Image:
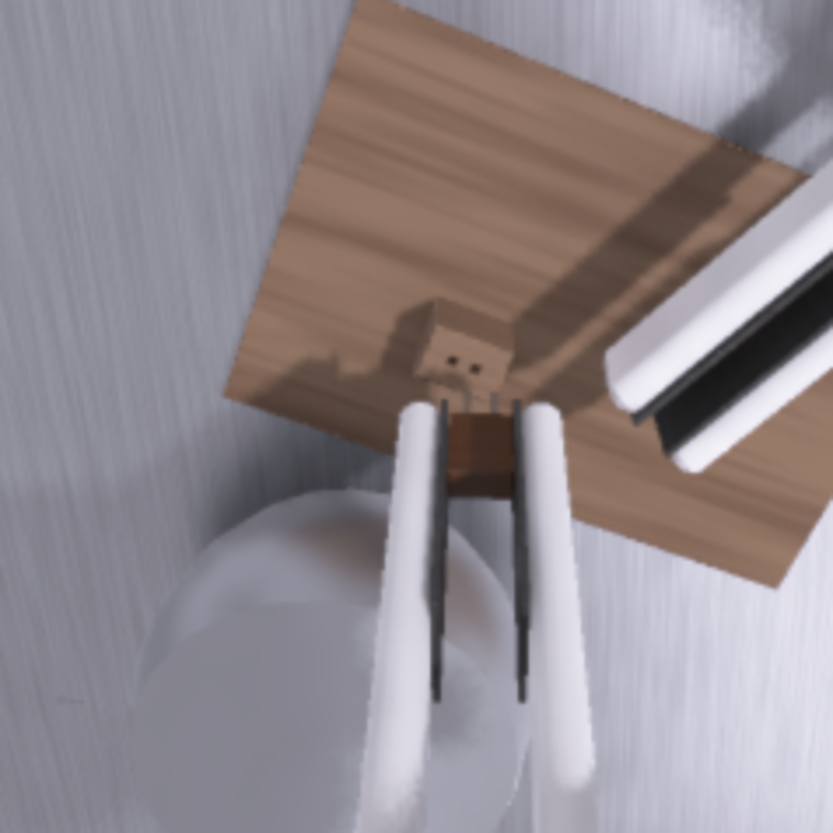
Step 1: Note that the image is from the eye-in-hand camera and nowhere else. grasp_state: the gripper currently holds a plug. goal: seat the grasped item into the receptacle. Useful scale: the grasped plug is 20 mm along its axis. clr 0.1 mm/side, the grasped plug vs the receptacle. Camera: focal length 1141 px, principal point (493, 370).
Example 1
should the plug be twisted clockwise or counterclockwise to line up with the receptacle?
clockwise
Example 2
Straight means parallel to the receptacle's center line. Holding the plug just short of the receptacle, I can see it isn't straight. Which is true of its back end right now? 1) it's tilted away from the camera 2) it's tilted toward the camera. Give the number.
1
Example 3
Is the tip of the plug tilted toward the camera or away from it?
toward
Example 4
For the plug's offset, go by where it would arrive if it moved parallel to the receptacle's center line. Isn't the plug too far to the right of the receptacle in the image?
Yes
